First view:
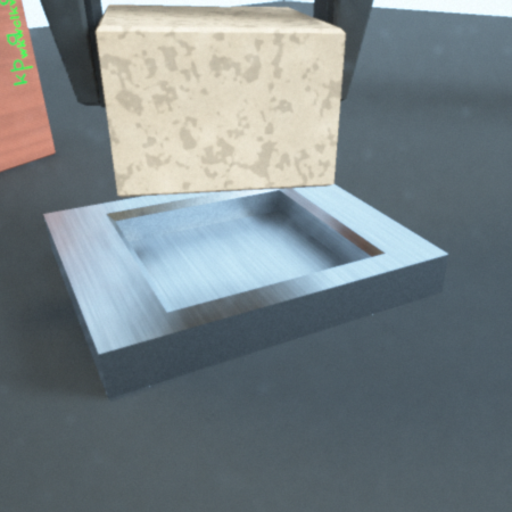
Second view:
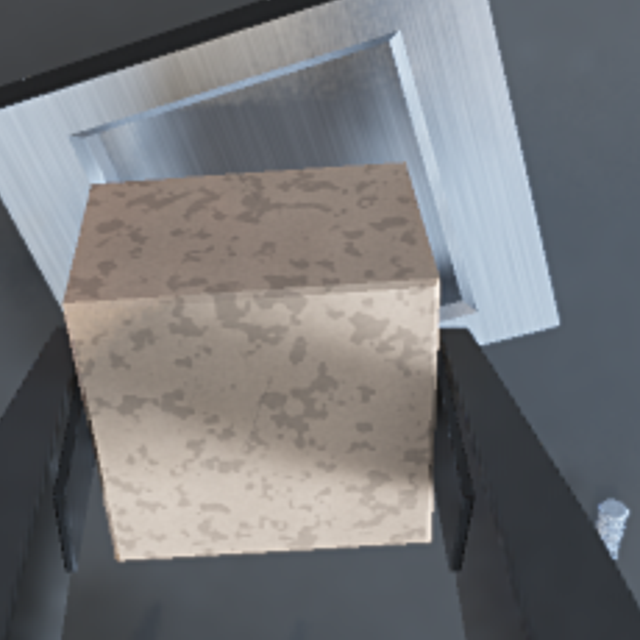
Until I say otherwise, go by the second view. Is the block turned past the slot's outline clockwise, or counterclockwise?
clockwise
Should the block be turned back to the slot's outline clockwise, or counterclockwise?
counterclockwise
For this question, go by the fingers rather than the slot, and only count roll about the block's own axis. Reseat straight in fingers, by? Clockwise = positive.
+4°
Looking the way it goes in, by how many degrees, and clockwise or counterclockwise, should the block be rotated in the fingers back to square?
It should be rotated 4° clockwise back to square.
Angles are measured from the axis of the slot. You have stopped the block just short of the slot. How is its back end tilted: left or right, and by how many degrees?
Right, 2°
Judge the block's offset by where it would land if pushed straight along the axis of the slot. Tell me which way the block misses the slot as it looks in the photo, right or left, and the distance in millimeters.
Left, 4.1 millimeters
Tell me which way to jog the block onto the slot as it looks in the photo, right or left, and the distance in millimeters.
Right, 4.1 millimeters
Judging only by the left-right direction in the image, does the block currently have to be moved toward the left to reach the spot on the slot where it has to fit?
No
